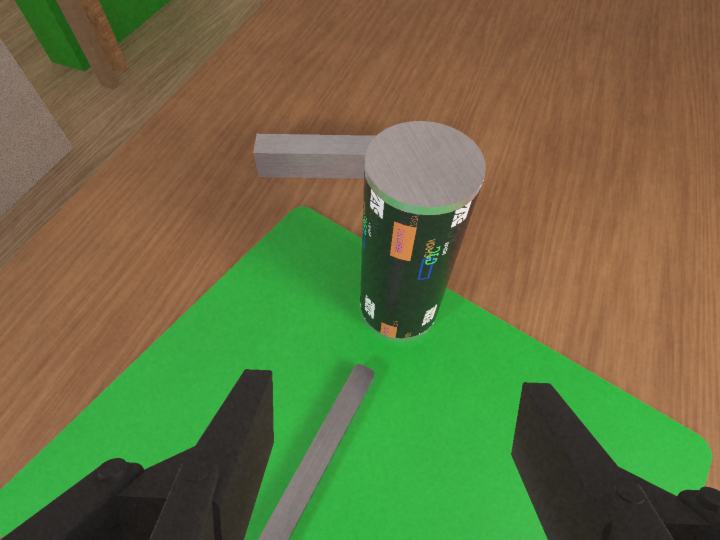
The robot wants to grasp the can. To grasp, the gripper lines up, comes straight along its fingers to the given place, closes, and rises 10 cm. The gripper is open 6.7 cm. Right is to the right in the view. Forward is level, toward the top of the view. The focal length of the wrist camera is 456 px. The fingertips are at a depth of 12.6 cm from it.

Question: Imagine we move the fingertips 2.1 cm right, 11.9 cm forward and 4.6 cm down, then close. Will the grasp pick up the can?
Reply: Yes.

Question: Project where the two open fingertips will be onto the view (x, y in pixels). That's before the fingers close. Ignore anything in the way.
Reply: (352, 195) and (485, 201)

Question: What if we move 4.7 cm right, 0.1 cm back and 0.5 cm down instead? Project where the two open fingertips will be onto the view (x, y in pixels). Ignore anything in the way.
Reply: (439, 419) and (675, 430)

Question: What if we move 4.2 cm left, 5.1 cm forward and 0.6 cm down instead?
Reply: (168, 264) and (361, 272)
